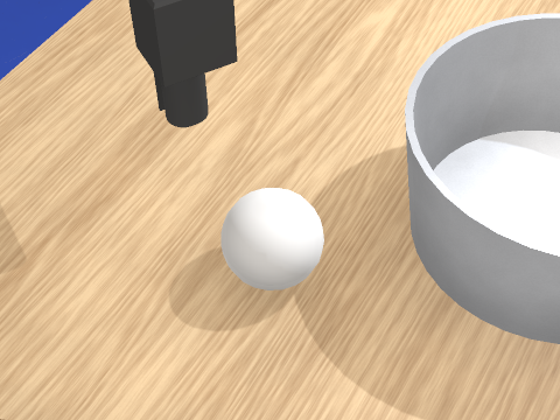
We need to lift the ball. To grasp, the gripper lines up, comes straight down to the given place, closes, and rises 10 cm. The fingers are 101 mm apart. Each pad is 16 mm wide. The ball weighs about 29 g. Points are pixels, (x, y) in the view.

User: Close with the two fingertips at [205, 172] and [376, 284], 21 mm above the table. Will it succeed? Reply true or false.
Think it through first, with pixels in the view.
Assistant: Way in: clear.
The fingers overlap it by 24 mm from their tips.
Width at the pads: 43 mm
Once gripped, the pads press on it about 10° from head-on.
Weight: about 29 g
Center of mass: [272, 239], 11 mm horizontally from the middle of where it's gripped
The pads can hold that.
Answer: true
